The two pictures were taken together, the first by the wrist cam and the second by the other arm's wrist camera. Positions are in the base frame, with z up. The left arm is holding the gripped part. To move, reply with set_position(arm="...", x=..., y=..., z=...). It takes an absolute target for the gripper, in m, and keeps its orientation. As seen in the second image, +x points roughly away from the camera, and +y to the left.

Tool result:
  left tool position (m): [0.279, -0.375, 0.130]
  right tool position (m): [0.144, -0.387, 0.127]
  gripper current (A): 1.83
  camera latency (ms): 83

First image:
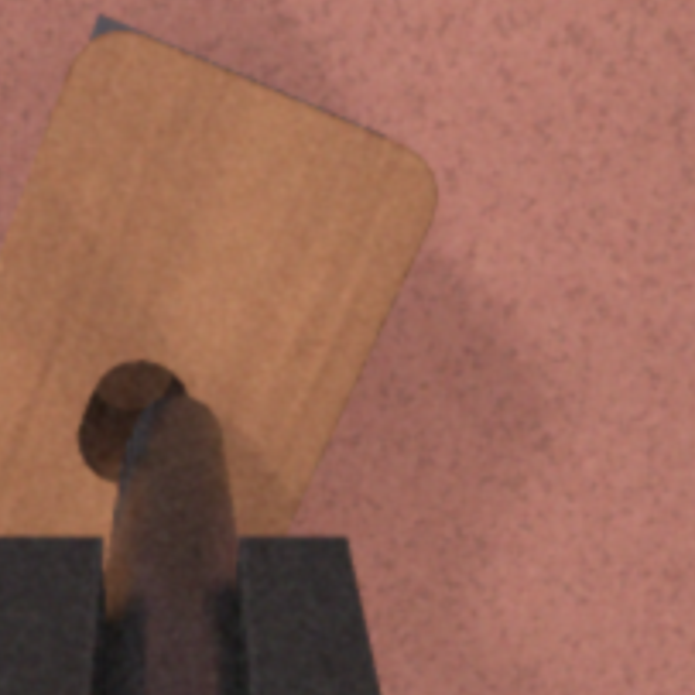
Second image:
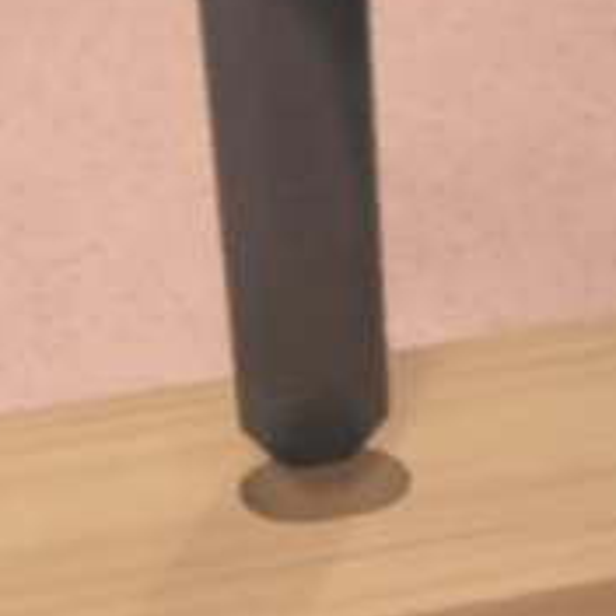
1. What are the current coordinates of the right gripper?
[0.144, -0.387, 0.127]
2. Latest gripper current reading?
1.83 A
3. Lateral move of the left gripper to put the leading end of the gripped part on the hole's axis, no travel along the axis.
set_position(arm="left", x=0.274, y=-0.376, z=0.130)
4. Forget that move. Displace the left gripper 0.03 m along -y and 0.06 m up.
set_position(arm="left", x=0.279, y=-0.405, z=0.190)
